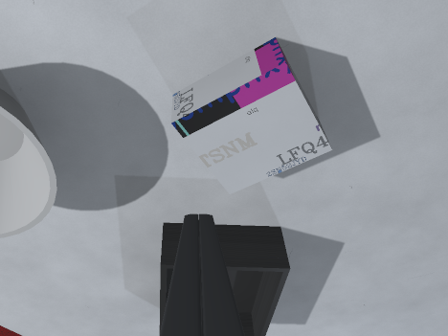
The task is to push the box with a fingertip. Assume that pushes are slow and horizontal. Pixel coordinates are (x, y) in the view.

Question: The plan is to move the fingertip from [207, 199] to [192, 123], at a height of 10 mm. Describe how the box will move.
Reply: It slides, and turns clockwise by about 15° (seen from above).
